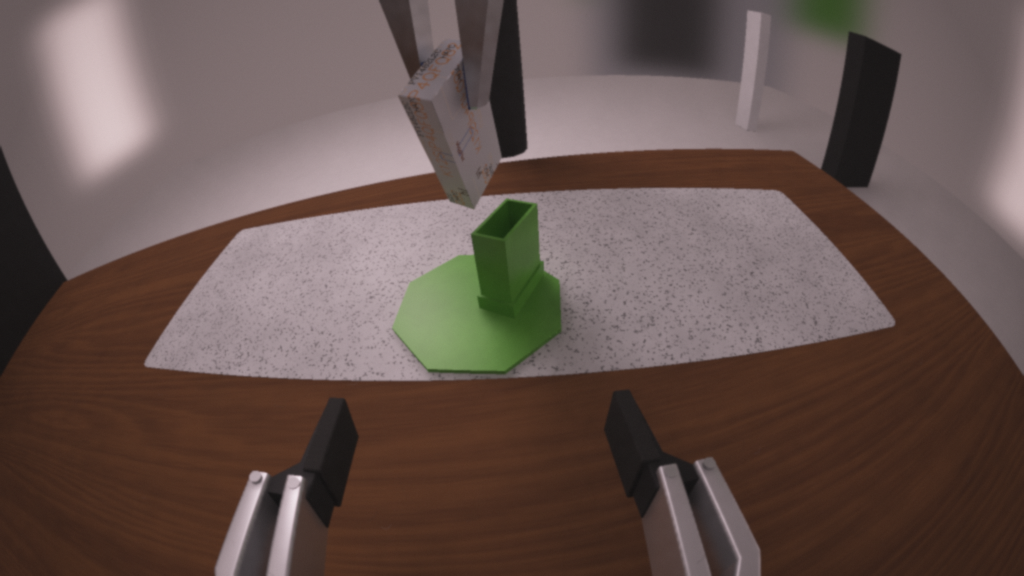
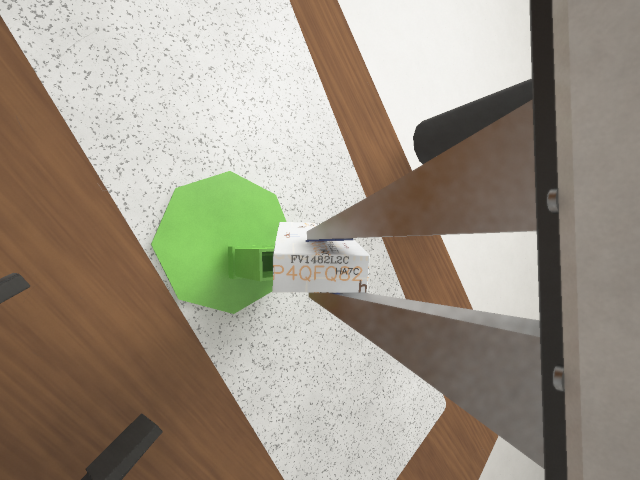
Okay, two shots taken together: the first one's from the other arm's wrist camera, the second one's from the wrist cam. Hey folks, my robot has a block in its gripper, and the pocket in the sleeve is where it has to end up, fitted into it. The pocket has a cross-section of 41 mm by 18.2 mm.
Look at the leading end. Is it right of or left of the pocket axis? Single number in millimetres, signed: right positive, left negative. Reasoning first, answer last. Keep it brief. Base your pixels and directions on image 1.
Leading end at [476, 179], pocket at [505, 217]
Gap along the axis ≈ 21.2 mm
Pushed straight in, it lands at [480, 209]
Its miss has a component of 23.8 px left
Scale that way ≈ 1.62 px/mm
Offset = 23.8 / 1.62 = 14.7 mm
=> -14.7

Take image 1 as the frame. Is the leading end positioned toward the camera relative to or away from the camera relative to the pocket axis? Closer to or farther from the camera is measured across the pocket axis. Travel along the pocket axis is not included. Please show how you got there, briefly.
Image 1: leading end at [476, 179], pocket at [505, 217]
Image 2: leading end at [308, 234], pocket at [288, 263]
Let g be the gap along the axis, d the offset away from image 1's camera, and s the offset to the right in image 1
s ≈ -14.7 mm
In image 1 it looks 25.3 mm out along the axis: 0.86 g + 0.51 d + 0.02 s = 25.3
In image 2 it looks -20.6 mm across the axis (down is positive): -0.64 d + 0.77 s = -20.6
Solving: g = 21.2 mm, d = 14.5 mm
=> Away

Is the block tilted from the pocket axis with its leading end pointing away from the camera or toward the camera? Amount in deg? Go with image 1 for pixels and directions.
31° away

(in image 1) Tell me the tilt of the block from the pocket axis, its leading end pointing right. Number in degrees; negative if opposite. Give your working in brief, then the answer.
Leading end at [476, 179]
50 mm back along its center line: [458, 125]
If it were straight, that would be at [465, 99]
The difference has a component of 8.3 px left
At about 1.92 px/mm, that's 8.3 / 1.92 = 4.3 mm
Its tail end leans asin(4.3 / 50) = 5° that way, so its leading end points right
=> 5

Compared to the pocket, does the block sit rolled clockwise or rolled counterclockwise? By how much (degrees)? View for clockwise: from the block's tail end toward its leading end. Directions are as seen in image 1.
0°

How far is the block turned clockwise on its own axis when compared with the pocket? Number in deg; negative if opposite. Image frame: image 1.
0

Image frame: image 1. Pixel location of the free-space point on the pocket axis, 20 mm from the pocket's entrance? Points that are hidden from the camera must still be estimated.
[502, 188]

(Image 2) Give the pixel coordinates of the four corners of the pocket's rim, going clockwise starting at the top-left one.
[261, 251], [311, 249], [312, 273], [262, 278]

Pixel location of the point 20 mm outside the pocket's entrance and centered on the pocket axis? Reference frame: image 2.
[302, 264]

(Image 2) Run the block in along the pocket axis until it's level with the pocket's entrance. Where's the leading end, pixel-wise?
[292, 235]

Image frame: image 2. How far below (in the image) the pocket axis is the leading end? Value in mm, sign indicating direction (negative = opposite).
-20.3
